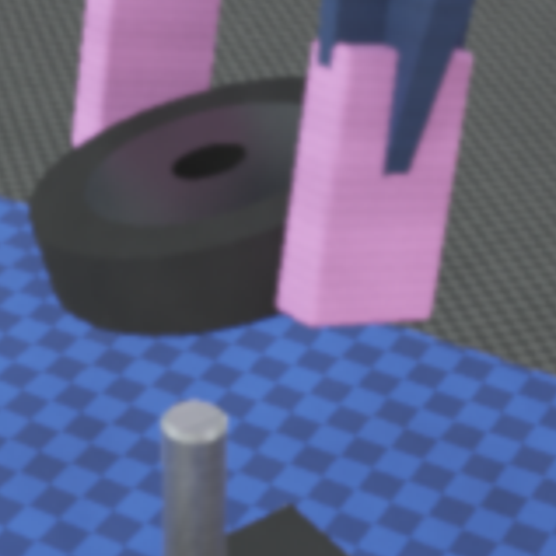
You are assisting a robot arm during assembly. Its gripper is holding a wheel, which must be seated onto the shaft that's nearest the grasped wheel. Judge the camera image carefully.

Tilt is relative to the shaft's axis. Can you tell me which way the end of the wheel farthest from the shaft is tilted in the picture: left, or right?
Left

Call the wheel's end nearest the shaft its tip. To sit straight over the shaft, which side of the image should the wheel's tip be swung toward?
Left

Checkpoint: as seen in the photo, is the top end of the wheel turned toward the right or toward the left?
left

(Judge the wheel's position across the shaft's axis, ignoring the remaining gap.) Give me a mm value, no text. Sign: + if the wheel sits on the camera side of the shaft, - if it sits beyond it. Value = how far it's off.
1.5

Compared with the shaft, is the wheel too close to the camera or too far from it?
Too close

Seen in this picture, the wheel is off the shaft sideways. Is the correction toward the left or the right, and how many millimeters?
Toward the left, 4.5 mm

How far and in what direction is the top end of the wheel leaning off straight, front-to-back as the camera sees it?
5.3° away from the camera

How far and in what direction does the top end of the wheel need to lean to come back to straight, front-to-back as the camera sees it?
5.3° toward the camera
